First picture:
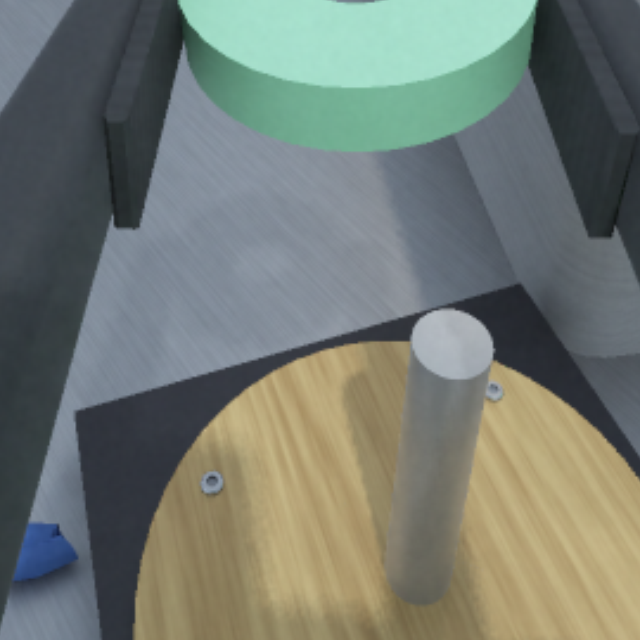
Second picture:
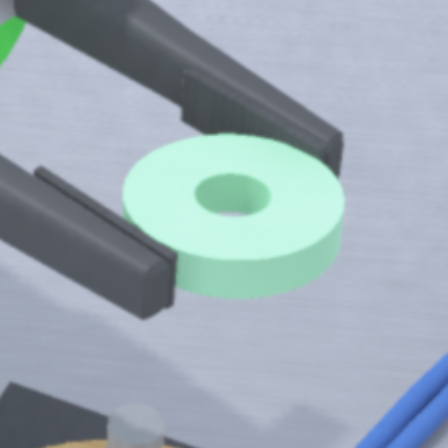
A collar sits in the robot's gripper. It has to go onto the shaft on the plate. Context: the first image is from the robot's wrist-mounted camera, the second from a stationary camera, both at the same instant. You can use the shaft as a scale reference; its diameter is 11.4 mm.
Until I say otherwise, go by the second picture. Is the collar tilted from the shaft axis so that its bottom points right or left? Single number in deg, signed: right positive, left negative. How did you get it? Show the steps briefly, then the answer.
Bottom at (230, 233)
10 mm back along its center line: (232, 190)
If it were straight, that would be at (234, 194)
The difference has a component of 2.0 px left
At about 5.37 px/mm, that's 2.0 / 5.37 = 0.4 mm
Its rear end leans asin(0.4 / 10) = 2° that way, so its bottom points right
So: 2
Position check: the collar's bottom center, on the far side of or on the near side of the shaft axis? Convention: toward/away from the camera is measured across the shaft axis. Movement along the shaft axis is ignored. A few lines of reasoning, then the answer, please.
The second picture: bottom at (230, 233), shaft at (136, 423)
The first picture: bottom at (357, 26), shaft at (452, 343)
Let g be the gap along the axis, d the offset away from the second picture's camera, and s the offset to the right in the second picture
s ≈ 15.4 mm
In the second picture it looks 37.3 mm out along the axis: 0.68 g + 0.73 d - 0.02 s = 37.3
In the first picture it looks 32.1 mm out along the axis: 0.63 g - 0.62 d + 0.47 s = 32.1
Solving: g = 47.0 mm, d = 7.7 mm
So: far side
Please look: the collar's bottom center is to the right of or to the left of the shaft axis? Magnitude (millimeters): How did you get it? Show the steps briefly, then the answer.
Bottom at (230, 233), shaft at (136, 423)
Gap along the axis ≈ 46.9 mm
Pushed straight on, it lands at (214, 403)
Its miss has a component of 76.1 px right
Scale that way ≈ 4.95 px/mm
Offset = 76.1 / 4.95 = 15.4 mm
So: right, 15.4 mm
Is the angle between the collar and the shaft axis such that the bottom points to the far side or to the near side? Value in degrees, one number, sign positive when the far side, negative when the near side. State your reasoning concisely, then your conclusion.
Bottom at (230, 233)
10 mm back along its center line: (232, 190)
If it were straight, that would be at (234, 194)
The difference has a component of 3.9 px to the far side
At about 3.49 px/mm, that's 3.9 / 3.49 = 1.1 mm
Its rear end leans asin(1.1 / 10) = 6° that way, so its bottom points to the near side
So: -6
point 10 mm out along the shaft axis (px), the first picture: (460, 292)
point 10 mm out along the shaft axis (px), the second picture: (138, 389)
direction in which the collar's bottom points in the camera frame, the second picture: [0.05, 0.84, 0.54]
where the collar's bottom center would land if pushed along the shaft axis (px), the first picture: (340, 297)
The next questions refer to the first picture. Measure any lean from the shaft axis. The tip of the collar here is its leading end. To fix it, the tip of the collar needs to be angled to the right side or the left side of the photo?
It needs to be angled to the left side.
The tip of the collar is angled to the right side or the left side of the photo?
It is angled to the right side.
